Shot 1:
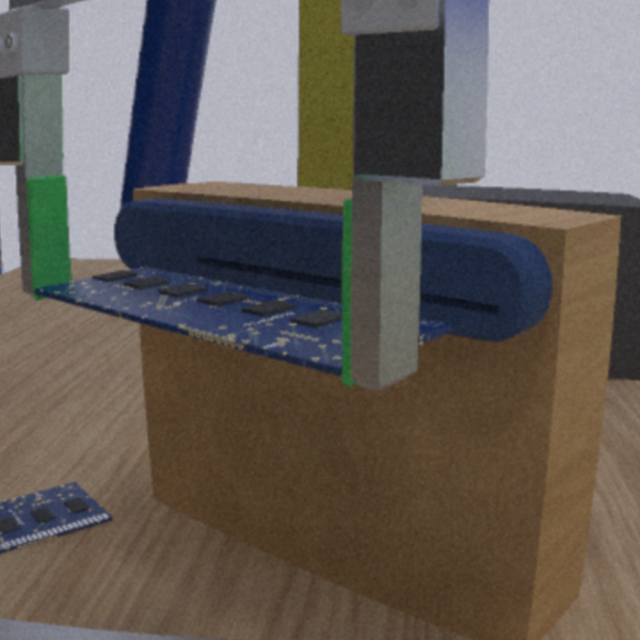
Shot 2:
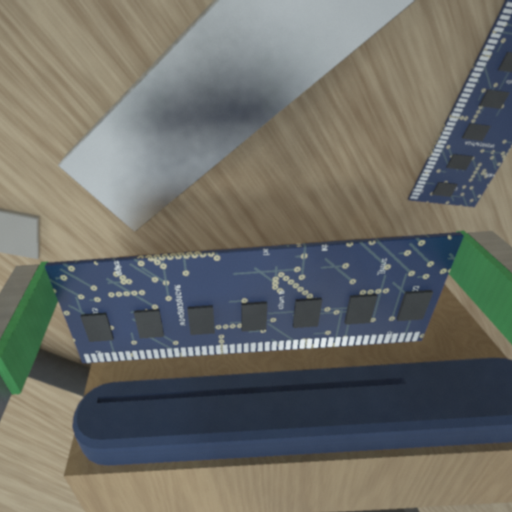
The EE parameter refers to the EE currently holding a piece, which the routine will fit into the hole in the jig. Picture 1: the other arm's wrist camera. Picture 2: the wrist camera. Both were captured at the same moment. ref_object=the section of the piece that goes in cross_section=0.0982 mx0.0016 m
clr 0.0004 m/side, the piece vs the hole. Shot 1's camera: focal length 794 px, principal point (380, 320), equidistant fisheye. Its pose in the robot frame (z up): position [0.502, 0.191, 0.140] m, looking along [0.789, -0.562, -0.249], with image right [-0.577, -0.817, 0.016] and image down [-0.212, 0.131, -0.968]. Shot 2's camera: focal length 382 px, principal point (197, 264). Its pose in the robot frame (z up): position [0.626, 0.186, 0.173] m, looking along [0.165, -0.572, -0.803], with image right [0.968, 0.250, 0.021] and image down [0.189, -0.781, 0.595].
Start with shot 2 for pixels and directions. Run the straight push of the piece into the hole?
Yes. It's lined up and straight, so push it straight in.

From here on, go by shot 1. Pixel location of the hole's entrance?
(325, 280)

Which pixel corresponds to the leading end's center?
(272, 293)

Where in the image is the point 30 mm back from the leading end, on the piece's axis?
(174, 318)

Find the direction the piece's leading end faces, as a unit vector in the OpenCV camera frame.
[0.59, -0.19, 0.79]

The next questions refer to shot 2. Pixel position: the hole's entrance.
(249, 390)

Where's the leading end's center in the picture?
(249, 350)

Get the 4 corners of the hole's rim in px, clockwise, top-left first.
(103, 396), (397, 377), (400, 384), (102, 402)

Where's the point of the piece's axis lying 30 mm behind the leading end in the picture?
(250, 268)

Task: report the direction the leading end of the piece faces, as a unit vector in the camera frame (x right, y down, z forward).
[0.07, 0.80, 0.60]

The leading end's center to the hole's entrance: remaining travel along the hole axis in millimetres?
19 mm

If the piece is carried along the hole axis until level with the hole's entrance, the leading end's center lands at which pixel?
(249, 390)

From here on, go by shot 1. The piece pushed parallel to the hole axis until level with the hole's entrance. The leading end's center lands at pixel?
(325, 280)
